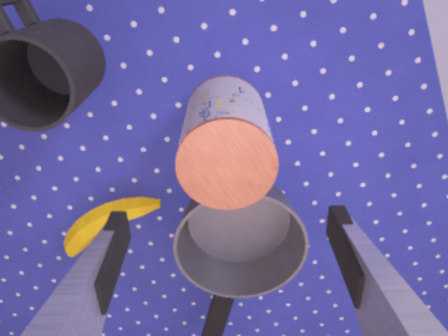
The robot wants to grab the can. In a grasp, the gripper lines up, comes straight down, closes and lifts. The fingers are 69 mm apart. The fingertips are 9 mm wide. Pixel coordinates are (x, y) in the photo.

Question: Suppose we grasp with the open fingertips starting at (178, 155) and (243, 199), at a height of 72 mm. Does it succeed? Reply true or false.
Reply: false
